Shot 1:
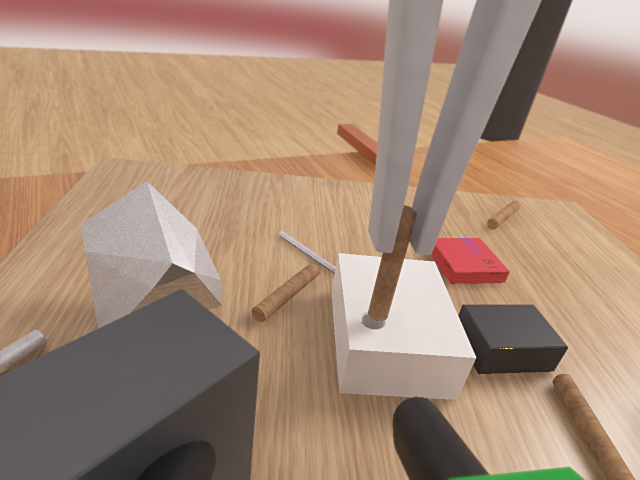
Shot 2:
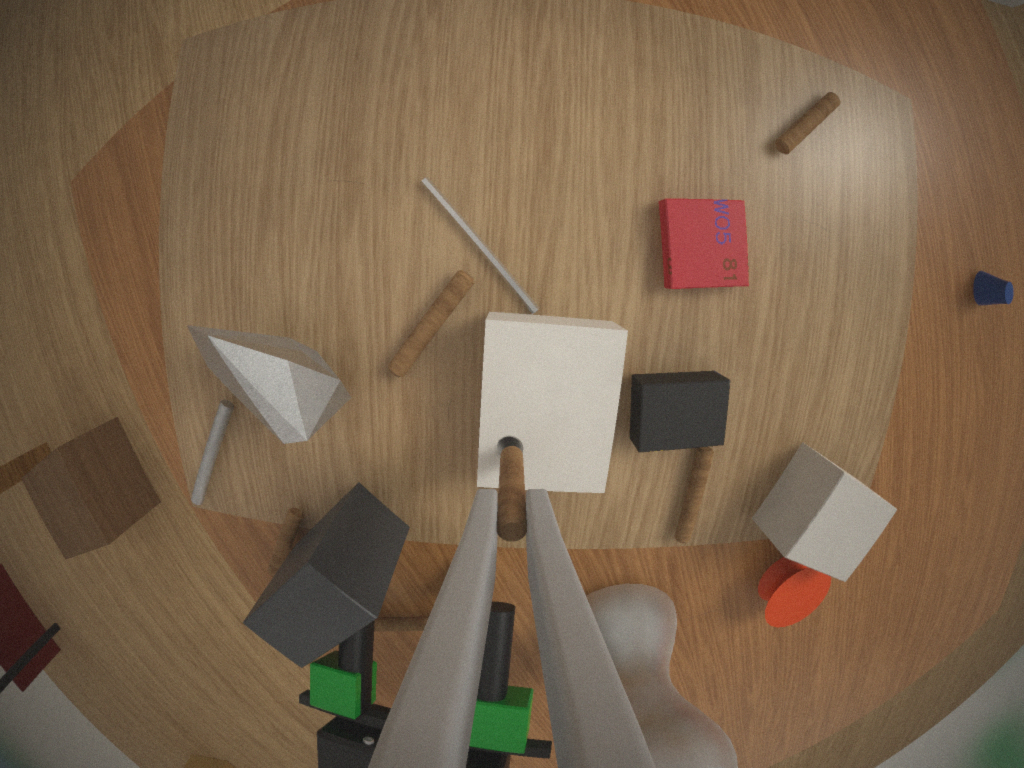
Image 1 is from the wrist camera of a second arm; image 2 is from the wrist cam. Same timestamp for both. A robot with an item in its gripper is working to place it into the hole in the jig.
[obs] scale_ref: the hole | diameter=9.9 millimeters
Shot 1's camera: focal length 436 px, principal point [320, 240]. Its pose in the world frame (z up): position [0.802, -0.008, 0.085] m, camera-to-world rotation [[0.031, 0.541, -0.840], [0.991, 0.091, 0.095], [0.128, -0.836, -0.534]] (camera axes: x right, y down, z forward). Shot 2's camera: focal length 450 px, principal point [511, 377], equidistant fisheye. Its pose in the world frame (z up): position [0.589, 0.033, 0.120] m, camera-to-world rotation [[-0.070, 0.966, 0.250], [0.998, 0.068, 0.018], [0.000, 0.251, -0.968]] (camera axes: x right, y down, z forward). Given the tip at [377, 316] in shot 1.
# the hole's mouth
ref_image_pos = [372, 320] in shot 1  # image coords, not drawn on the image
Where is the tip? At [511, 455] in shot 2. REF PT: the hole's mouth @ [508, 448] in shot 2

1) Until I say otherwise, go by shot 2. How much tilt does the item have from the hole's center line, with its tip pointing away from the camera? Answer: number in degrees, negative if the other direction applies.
0
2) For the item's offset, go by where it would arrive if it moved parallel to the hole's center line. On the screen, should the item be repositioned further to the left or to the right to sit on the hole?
It should be repositioned further to the left.
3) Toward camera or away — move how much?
1.1 mm toward the camera.
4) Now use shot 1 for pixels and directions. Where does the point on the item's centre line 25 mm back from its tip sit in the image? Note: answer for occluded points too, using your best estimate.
[389, 270]
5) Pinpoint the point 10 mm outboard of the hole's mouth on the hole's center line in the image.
[377, 303]
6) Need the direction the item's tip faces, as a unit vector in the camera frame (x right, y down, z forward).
[-0.13, 0.84, 0.53]
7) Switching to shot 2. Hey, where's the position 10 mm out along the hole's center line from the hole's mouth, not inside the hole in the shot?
[508, 459]
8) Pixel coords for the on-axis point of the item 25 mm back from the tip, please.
[511, 485]
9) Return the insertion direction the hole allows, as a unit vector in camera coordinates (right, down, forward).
[0.00, -0.25, 0.97]
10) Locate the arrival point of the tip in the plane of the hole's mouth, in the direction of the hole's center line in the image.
[511, 451]
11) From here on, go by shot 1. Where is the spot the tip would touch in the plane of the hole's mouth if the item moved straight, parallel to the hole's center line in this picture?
[375, 322]
